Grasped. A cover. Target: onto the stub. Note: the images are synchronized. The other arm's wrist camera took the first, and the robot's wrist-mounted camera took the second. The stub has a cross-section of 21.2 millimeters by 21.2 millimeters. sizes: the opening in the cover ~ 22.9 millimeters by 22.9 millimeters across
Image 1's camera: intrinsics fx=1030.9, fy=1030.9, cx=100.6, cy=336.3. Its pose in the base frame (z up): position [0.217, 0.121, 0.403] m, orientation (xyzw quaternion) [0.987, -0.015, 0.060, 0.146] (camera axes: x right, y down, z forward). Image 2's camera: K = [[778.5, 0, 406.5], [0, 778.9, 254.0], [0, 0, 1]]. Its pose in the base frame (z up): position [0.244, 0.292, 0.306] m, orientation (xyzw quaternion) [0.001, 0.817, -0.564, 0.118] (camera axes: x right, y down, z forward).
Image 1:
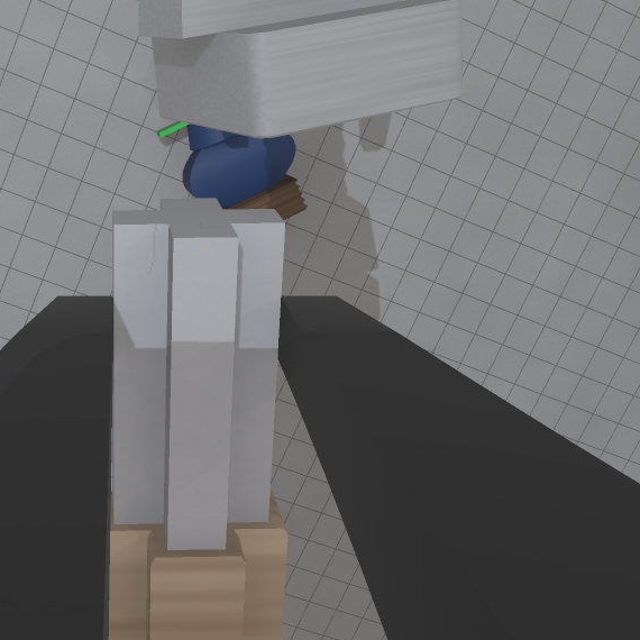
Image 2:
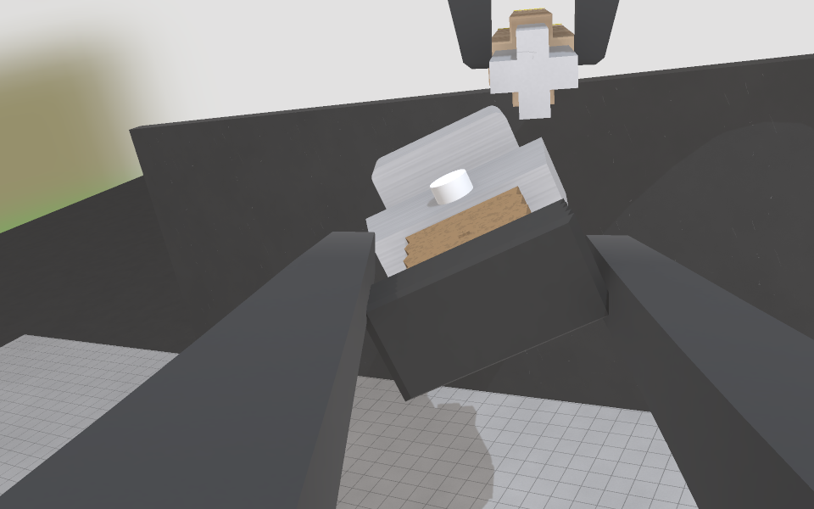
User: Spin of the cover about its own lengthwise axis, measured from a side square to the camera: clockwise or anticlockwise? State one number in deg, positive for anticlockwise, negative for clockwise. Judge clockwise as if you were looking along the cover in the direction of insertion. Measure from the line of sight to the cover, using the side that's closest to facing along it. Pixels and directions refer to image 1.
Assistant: 32

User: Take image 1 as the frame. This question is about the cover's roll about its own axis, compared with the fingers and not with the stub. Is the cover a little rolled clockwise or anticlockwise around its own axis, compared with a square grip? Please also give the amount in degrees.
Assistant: anticlockwise, 26°

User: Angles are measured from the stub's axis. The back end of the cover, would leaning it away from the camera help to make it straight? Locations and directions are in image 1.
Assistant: Yes

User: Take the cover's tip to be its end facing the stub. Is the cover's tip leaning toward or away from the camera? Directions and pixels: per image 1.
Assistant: It's leaning away from the camera.

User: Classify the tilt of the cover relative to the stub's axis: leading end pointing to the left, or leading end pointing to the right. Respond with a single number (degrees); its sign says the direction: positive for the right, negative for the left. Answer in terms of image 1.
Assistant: 7

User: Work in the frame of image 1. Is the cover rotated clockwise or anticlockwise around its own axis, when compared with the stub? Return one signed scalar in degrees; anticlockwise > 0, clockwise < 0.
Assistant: 21

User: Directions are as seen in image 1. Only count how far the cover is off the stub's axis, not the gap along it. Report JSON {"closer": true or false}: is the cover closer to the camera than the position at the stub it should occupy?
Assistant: {"closer": false}

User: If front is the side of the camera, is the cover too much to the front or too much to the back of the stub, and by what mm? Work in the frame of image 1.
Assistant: Too much to the back, 28.8 mm.

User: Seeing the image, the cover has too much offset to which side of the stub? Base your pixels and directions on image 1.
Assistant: The right

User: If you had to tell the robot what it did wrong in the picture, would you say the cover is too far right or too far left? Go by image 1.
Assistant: I'd say it's too far right.
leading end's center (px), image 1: [302, 107]
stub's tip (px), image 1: [196, 216]
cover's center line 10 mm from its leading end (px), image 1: [298, 37]
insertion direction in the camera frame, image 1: [0.01, 0.94, 0.34]
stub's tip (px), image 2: [533, 74]
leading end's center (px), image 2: [462, 193]
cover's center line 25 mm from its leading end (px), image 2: [467, 219]
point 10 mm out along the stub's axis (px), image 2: [534, 79]
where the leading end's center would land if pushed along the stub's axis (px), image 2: [465, 183]
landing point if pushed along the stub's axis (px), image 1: [298, 174]

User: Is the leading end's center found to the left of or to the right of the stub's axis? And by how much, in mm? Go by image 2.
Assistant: left, 15.9 mm
